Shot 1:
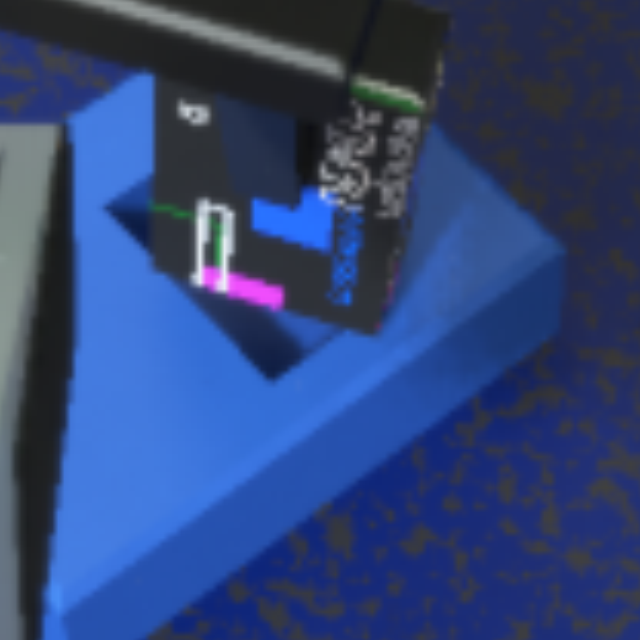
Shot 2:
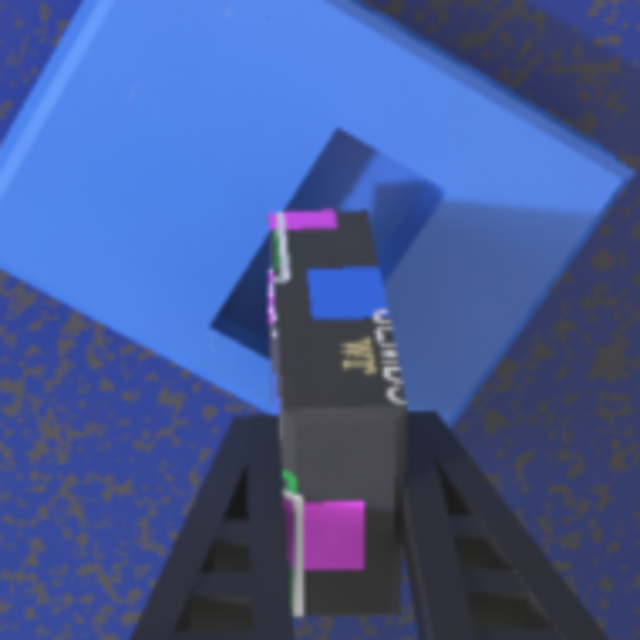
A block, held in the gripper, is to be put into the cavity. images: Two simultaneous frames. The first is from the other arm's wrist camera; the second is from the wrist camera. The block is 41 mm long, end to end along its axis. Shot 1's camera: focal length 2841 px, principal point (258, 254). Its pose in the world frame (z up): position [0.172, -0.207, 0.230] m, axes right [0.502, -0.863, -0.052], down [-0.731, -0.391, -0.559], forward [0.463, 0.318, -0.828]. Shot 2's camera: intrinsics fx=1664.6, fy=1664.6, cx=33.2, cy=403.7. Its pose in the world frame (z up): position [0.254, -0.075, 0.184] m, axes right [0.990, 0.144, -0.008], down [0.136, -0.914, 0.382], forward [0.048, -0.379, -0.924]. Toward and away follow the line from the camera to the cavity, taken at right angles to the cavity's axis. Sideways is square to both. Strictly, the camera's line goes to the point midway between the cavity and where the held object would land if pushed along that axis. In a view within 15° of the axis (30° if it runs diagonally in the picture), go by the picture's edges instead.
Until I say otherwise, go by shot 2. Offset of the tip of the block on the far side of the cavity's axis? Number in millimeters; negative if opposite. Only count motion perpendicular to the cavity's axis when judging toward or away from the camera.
3.0
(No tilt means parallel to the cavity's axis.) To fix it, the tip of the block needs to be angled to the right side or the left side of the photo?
It needs to be angled to the left side.
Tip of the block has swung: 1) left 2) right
2
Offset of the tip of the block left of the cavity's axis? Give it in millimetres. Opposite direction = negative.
2.7
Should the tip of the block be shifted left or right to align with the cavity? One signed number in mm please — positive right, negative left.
2.7
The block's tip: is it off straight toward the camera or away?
Toward, by 5°.
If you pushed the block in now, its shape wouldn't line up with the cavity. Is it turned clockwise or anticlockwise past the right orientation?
It's turned anticlockwise past it.
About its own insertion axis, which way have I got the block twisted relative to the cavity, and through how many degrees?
Counterclockwise, through 34 degrees.
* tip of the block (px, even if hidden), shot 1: (279, 261)
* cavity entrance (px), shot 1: (244, 251)
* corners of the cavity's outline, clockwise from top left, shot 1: (102, 206), (218, 127), (389, 298), (271, 383)
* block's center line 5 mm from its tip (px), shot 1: (282, 235)
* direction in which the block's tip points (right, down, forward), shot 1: [-0.04, 0.45, 0.89]
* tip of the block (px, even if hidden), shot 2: (317, 300)
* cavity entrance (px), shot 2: (326, 260)
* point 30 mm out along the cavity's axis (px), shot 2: (378, 362)
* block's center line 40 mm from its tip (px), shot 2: (343, 512)
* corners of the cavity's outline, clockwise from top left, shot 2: (337, 126), (448, 191), (315, 385), (208, 326)
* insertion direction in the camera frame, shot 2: [0.01, -0.38, 0.92]
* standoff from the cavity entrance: 1.8 mm
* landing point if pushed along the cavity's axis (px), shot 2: (314, 295)
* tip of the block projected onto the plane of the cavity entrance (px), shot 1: (280, 272)
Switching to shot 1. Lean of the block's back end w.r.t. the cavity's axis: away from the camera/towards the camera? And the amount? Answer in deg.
towards, 8°
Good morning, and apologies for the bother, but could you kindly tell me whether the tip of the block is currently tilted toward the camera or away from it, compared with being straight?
Away
